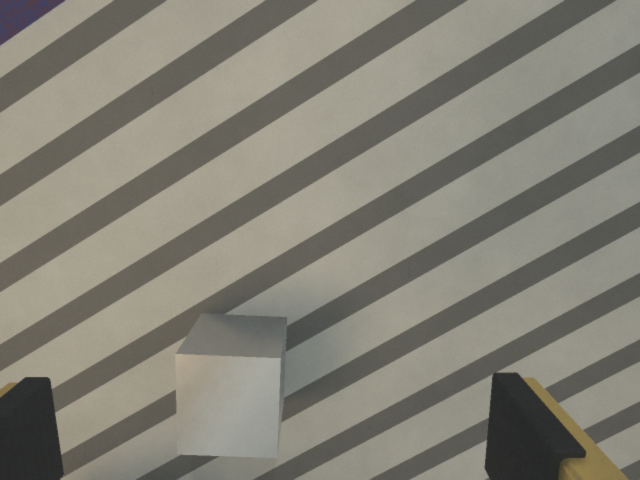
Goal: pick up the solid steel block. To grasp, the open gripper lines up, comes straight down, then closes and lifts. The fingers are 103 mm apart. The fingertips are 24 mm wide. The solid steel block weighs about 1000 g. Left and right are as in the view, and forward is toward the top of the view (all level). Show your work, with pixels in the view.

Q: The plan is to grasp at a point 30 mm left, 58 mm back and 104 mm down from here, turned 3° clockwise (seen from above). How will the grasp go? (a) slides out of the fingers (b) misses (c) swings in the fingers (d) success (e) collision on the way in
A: Open fingertips: (127, 396) and (338, 403)
Their height above the table: 44 mm
Way in: clear.
The fingers overlap it by 6 mm from their tips.
Width at the pads: 48 mm
Once gripped, the pads press on it head-on.
Weight: about 1000 g
Center of mass: (236, 380), 0 mm horizontally from the middle of where it's gripped
The pads can hold that.
Answer: d
